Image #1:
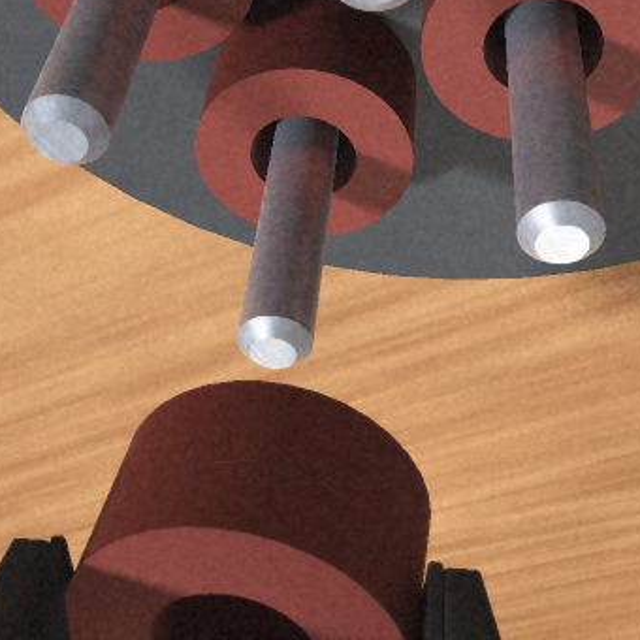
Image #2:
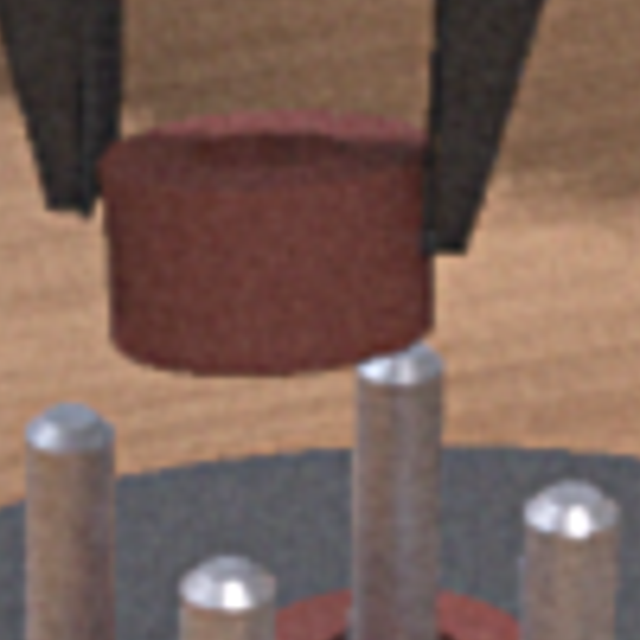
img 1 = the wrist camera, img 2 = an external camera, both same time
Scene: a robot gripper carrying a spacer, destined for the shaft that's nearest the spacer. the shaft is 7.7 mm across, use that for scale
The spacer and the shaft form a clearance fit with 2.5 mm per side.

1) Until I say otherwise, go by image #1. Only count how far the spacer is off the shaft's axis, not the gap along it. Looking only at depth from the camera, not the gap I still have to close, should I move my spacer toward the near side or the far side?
Toward the far side.

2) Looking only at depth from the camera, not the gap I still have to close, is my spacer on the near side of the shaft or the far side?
It's on the near side.

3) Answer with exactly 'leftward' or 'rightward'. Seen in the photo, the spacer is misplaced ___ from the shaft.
rightward

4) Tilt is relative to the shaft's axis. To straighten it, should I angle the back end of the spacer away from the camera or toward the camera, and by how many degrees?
Away from the camera, 8.7 degrees

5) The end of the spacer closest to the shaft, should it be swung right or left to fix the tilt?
It should be swung left.
